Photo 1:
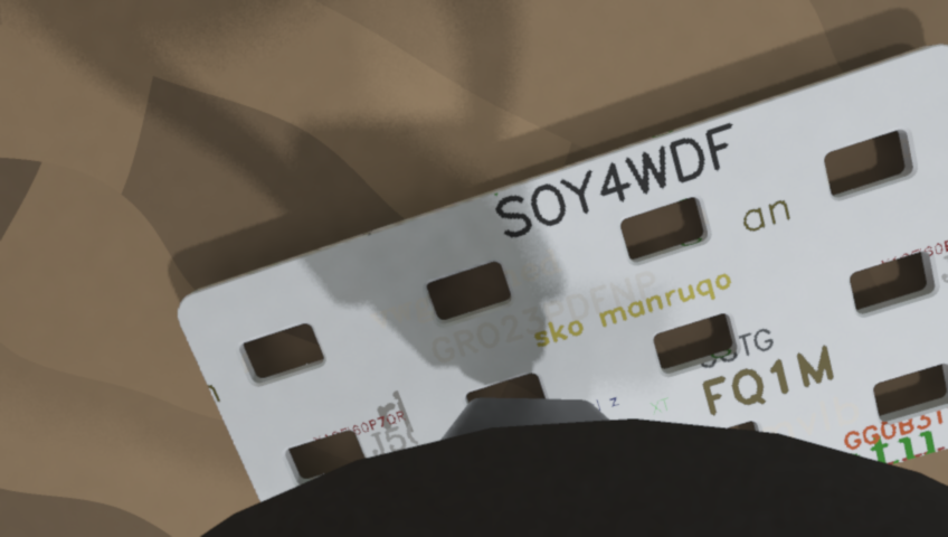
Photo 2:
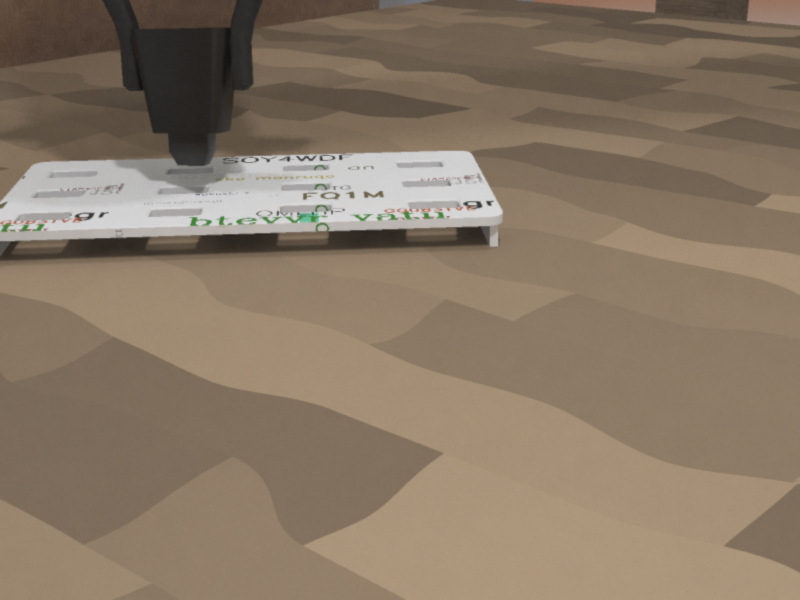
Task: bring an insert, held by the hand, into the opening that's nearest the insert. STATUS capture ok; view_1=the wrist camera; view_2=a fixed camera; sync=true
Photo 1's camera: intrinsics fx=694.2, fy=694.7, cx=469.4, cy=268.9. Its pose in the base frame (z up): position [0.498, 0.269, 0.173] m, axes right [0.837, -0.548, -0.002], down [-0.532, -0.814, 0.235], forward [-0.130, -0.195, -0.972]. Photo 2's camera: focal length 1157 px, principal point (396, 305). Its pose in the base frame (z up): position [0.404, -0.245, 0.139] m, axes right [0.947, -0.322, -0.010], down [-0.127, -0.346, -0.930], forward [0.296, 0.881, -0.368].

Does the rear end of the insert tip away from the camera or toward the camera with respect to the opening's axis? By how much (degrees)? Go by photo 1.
Toward, 8.0 degrees
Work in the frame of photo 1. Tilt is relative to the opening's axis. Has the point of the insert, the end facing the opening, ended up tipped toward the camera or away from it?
Away from it
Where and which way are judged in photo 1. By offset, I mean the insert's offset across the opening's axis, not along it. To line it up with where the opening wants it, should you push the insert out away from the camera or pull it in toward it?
Push out
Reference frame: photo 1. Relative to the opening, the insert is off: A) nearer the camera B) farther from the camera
A
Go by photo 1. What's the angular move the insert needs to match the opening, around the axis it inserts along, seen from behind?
18.6 degrees counterclockwise
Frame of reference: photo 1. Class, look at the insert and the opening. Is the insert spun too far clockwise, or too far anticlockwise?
clockwise
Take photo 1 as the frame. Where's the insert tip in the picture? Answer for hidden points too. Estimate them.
(528, 414)
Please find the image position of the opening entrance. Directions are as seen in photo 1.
(506, 403)
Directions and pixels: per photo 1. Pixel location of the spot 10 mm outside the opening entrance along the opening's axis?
(508, 421)
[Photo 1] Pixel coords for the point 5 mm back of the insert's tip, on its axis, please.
(529, 421)
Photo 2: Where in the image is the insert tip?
(193, 164)
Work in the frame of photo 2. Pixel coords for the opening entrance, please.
(183, 189)
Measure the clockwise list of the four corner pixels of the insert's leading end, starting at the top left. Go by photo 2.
(177, 165), (183, 163), (210, 164), (204, 165)
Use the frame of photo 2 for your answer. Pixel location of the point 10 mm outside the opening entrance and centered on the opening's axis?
(181, 164)
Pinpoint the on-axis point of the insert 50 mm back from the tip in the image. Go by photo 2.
(185, 34)
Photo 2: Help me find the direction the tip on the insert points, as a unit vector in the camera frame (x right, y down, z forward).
[0.02, 0.97, 0.23]
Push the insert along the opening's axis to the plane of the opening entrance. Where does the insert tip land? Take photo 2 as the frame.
(195, 189)
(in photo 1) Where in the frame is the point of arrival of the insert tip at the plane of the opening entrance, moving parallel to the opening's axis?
(525, 397)
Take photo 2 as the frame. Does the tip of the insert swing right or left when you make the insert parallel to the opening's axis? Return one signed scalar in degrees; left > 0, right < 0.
-1.0
